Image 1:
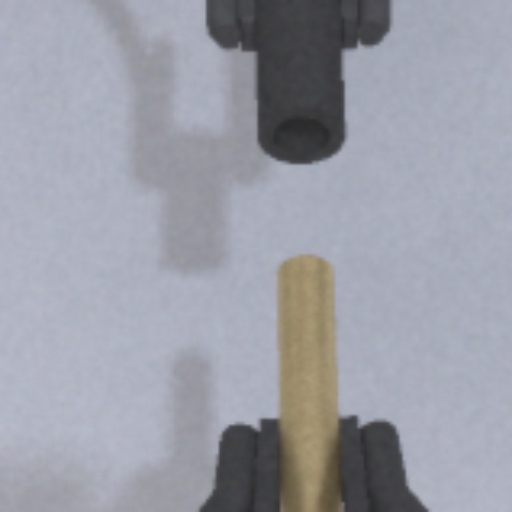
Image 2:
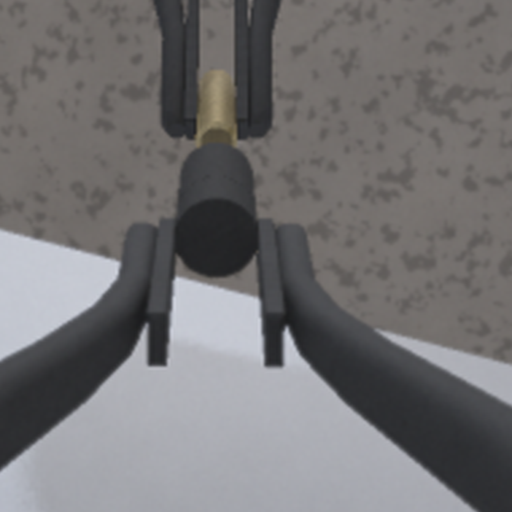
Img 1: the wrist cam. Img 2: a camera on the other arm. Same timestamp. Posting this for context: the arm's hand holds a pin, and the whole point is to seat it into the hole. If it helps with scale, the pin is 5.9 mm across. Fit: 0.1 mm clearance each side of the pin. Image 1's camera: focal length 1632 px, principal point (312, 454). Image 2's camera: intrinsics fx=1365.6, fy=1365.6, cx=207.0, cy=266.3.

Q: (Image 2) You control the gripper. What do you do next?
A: It's lined up and straight, so push it straight in.
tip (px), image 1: (305, 267)
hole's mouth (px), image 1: (301, 136)
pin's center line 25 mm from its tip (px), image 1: (310, 483)
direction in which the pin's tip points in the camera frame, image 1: [-0.02, -0.88, 0.48]
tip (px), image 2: (216, 143)
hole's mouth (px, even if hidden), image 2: (216, 178)
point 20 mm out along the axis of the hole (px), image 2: (216, 138)
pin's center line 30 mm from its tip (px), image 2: (216, 94)
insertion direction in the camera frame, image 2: [-0.01, 0.34, -0.94]
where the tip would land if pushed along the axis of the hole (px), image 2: (216, 177)
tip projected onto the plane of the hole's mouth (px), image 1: (302, 136)
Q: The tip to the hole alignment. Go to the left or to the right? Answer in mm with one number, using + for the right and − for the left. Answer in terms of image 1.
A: -0.1
